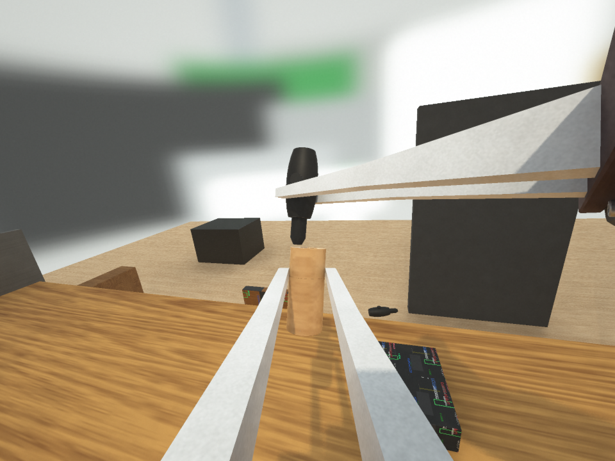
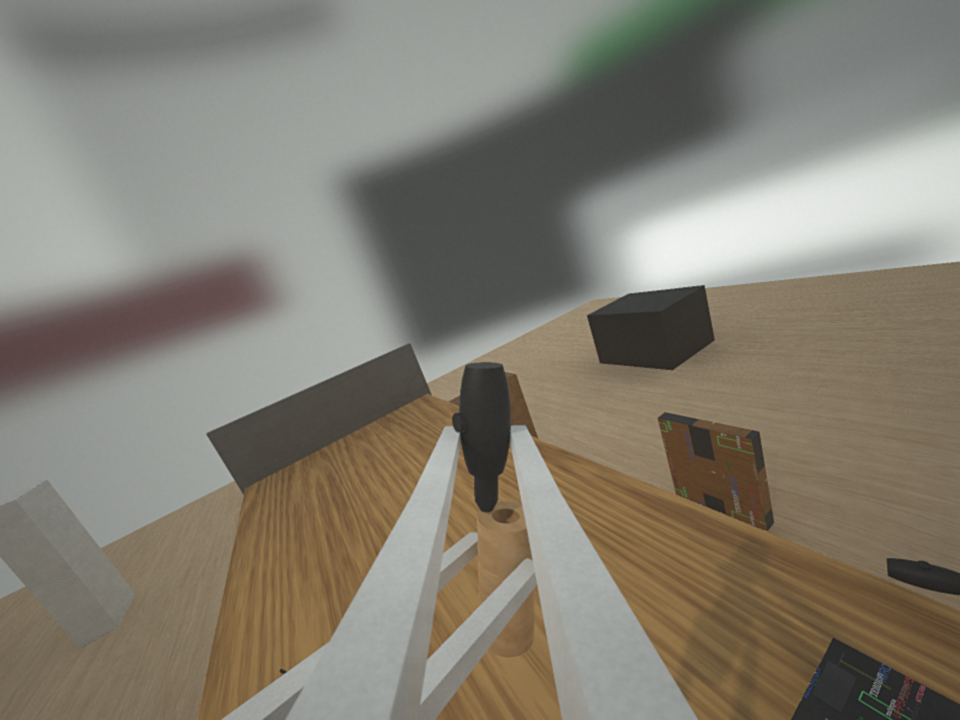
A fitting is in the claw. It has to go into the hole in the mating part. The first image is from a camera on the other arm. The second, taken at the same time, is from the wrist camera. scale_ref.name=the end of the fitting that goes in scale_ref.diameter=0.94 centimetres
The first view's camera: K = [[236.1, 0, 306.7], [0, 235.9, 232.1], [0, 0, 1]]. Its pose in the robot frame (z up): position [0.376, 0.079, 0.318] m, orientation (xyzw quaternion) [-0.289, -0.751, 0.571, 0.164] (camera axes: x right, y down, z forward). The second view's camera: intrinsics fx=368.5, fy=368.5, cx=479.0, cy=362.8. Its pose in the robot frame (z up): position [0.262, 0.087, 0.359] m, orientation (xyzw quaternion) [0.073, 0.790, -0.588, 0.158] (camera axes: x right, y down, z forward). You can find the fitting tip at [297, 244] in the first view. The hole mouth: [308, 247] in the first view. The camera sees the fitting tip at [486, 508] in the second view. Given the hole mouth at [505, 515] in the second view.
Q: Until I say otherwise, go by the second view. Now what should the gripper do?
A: Swing the fitting's back end 2° farther from the camera, pivoting on its tip. Shift the fitting 7.4 mm right and 1.8 mm closer to the camera. Then push it straight in.
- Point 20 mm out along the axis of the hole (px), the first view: [309, 215]
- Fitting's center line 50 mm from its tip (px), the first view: [303, 162]
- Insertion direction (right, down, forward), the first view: [-0.05, 1.00, -0.03]
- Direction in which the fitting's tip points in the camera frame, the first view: [-0.07, 1.00, 0.00]
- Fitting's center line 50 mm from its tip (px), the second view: [484, 382]
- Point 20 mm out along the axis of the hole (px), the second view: [505, 465]
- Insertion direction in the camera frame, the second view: [0.02, 0.99, 0.13]
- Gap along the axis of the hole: 1.8 mm
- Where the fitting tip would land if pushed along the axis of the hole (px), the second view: [486, 513]
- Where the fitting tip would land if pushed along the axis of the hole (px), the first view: [297, 247]
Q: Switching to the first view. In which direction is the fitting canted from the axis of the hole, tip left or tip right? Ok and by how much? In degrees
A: Left, 1°
